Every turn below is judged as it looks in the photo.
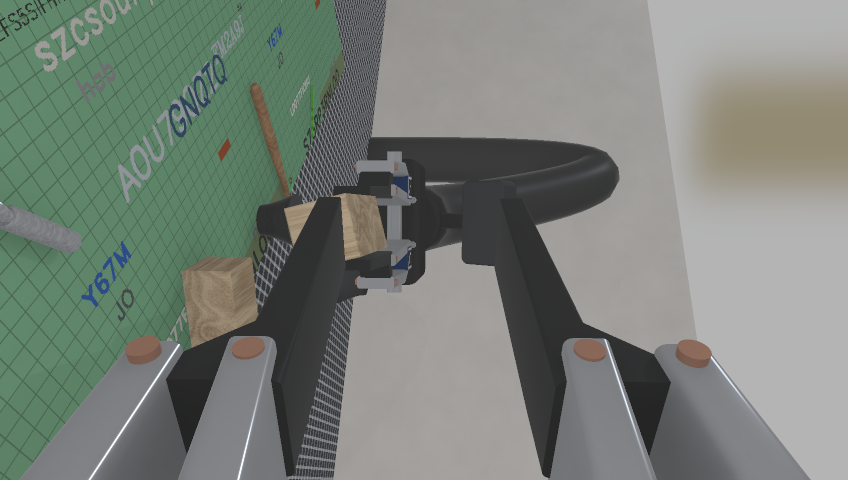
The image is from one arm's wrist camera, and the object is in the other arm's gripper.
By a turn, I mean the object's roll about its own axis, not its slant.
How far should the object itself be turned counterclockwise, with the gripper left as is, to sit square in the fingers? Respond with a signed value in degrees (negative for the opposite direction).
-14.0
